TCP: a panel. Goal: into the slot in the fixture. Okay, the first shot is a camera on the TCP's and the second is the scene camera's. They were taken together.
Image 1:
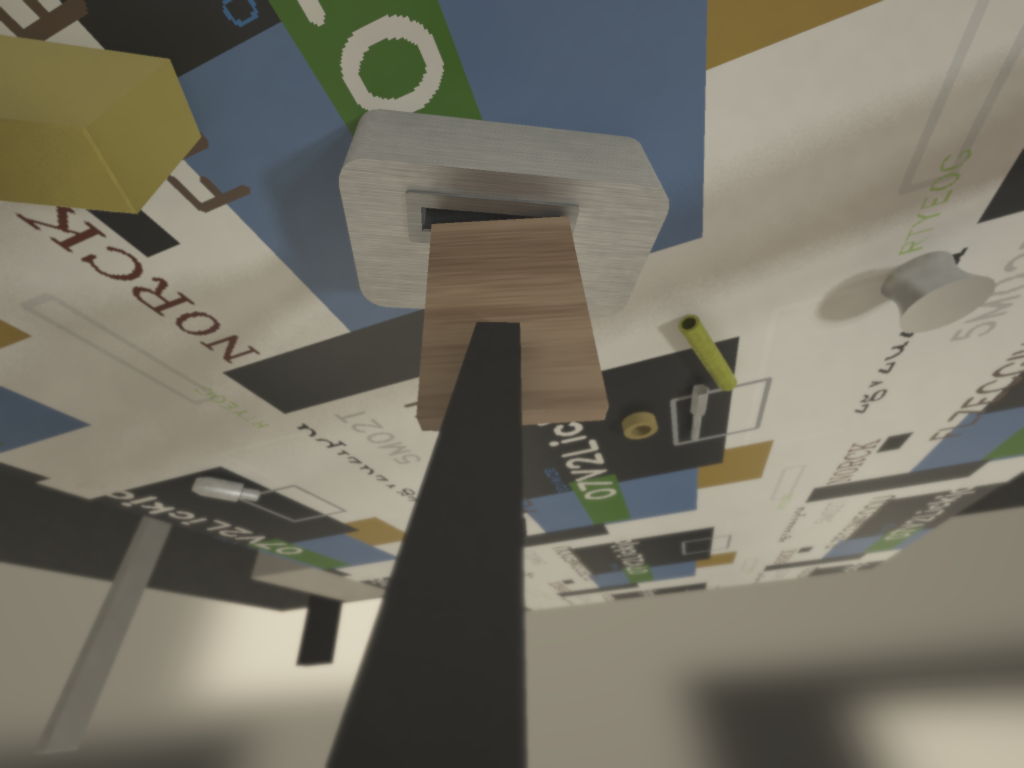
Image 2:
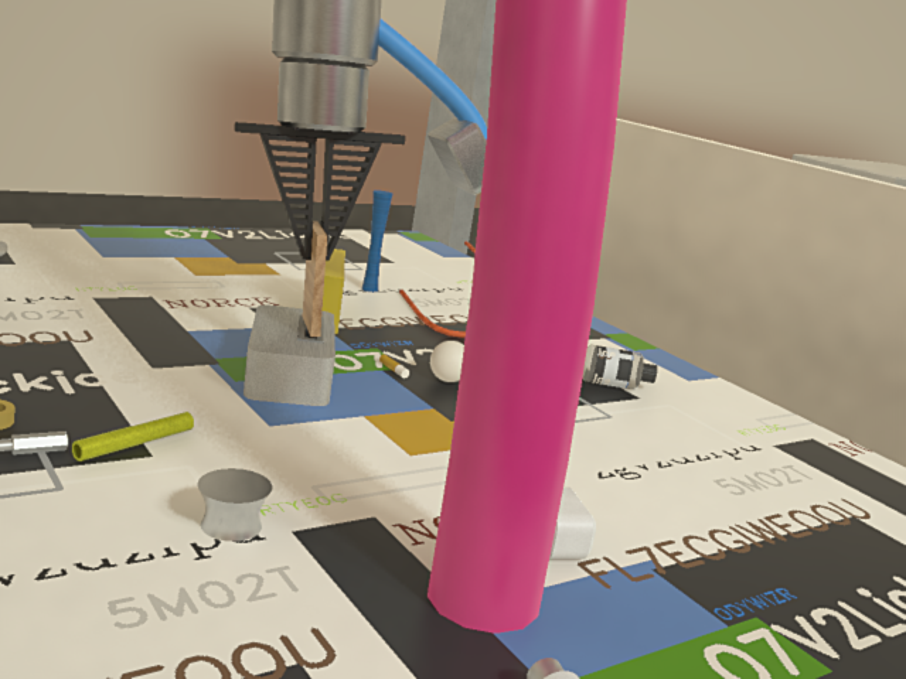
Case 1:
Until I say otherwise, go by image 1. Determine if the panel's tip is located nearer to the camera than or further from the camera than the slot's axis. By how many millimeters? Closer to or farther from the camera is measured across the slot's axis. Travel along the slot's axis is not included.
0.4 mm further

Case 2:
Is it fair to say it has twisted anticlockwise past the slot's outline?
Yes

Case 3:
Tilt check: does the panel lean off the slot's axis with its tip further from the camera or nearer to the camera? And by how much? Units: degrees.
3 degrees nearer

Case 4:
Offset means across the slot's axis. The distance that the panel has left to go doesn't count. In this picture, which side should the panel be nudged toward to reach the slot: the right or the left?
It should be nudged toward the left.

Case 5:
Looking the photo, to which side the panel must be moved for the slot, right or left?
Left
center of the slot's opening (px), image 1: (492, 225)
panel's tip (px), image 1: (500, 228)
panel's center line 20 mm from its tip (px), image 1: (503, 272)
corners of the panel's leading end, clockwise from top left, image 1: (431, 223), (568, 215), (566, 233), (435, 240)
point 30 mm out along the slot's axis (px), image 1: (496, 289)
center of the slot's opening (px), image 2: (310, 327)
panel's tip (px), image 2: (311, 326)
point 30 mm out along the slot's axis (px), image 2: (315, 284)
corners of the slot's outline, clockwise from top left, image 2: (306, 317), (316, 318), (315, 338), (305, 337)
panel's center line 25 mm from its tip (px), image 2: (313, 290)
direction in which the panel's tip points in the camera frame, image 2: [-0.11, 0.94, 0.32]
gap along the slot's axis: 1.5 mm
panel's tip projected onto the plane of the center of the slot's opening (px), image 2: (310, 328)
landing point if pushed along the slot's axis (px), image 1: (500, 225)
